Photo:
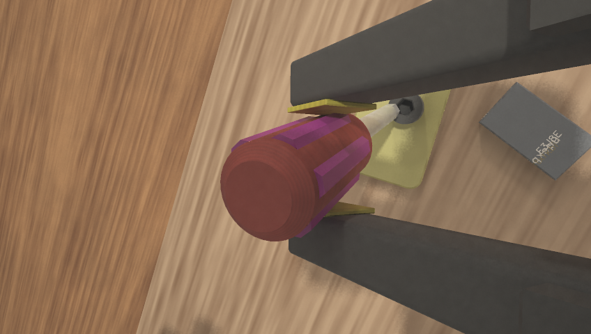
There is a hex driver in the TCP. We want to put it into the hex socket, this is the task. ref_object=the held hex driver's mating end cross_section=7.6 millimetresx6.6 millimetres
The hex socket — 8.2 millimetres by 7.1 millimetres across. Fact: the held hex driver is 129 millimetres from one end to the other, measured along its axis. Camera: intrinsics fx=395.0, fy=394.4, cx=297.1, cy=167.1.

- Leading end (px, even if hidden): (391, 111)
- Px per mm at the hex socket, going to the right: 2.1

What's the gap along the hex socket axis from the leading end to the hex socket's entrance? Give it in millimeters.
Unclear from nearly end-on: roughly 5 to 26 mm. A look from the side would help.

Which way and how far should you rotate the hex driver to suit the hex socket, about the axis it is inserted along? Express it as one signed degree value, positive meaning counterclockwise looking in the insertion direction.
-15.9°

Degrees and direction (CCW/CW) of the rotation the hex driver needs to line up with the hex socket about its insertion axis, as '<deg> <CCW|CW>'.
15.9 CW

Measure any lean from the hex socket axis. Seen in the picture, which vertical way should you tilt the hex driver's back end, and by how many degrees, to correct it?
Up, 7.0°
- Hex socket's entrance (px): (405, 107)

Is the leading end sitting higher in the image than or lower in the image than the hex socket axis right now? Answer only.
Lower

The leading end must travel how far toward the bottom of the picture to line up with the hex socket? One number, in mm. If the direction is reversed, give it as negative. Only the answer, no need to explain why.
-1.8
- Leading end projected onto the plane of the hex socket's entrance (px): (395, 111)
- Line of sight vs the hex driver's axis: 11.8°
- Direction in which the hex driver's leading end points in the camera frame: [0.39, -0.24, 0.89]

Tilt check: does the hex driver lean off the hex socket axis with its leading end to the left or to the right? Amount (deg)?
Right, 1.4°

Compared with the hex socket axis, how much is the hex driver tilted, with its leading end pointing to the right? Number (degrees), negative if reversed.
1.4
